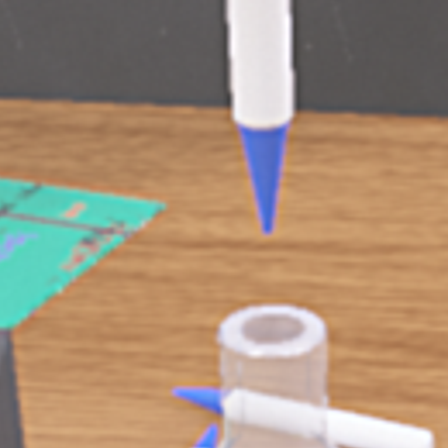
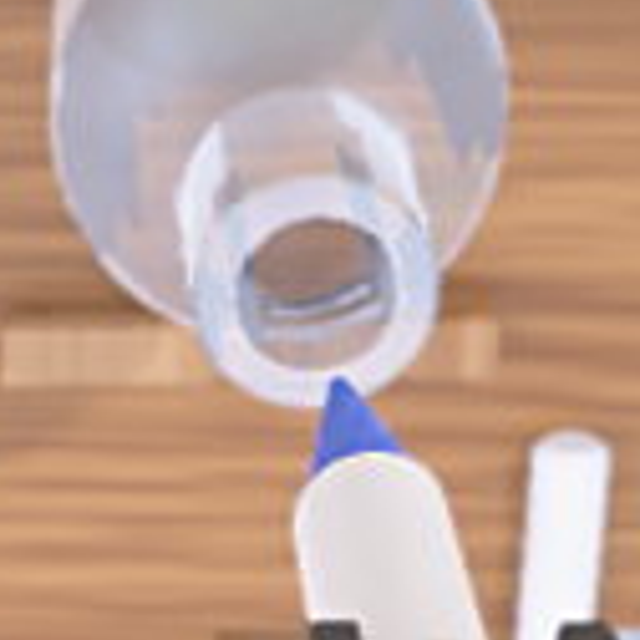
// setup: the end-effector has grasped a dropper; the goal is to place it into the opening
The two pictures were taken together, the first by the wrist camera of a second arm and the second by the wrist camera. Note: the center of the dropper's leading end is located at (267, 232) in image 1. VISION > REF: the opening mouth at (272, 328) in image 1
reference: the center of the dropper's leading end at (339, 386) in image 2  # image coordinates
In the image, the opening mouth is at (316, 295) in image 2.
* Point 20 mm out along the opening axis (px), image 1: (268, 207)
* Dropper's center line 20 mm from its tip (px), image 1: (262, 101)
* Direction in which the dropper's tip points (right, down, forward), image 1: [0.02, 0.85, 0.52]
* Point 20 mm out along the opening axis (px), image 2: (343, 424)
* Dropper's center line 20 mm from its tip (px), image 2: (374, 539)
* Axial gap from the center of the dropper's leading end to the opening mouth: 16.4 mm
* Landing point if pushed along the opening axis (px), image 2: (317, 284)
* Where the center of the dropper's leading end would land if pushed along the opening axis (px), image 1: (271, 331)
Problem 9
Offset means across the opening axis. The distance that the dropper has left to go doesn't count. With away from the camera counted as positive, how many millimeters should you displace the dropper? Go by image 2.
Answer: 0.8 mm
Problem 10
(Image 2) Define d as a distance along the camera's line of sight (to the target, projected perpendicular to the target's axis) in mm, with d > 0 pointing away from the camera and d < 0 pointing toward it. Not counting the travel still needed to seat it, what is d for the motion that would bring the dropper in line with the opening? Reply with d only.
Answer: 0.8
